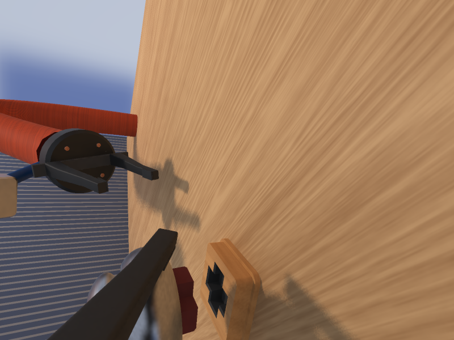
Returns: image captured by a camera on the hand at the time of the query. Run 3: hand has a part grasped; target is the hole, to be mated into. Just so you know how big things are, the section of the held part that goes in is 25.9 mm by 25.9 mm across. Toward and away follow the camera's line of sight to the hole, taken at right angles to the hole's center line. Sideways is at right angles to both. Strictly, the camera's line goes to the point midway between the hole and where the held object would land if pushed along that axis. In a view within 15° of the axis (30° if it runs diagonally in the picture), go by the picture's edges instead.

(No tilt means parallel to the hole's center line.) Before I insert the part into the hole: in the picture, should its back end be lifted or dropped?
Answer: Lifted

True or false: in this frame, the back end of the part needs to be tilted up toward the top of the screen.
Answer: True

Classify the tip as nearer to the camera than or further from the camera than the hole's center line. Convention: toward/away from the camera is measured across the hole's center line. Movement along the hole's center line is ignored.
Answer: Nearer

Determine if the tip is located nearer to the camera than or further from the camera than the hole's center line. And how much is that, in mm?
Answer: 25.7 mm nearer

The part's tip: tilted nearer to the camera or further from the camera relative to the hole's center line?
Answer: Nearer

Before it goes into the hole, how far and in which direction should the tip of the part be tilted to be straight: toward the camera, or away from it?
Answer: 2° away from the camera

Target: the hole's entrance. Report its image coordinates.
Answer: (215, 289)

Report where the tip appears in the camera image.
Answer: (188, 297)

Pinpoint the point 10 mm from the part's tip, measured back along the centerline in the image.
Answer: (166, 302)

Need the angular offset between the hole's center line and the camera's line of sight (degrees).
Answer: 67

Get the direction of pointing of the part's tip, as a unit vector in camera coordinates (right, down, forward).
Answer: [0.90, 0.00, 0.45]

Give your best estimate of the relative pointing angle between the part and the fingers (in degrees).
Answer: 62

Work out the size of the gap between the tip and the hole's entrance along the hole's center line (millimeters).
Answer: 25.0

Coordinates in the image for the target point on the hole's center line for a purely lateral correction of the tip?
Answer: (174, 297)

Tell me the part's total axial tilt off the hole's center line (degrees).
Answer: 3
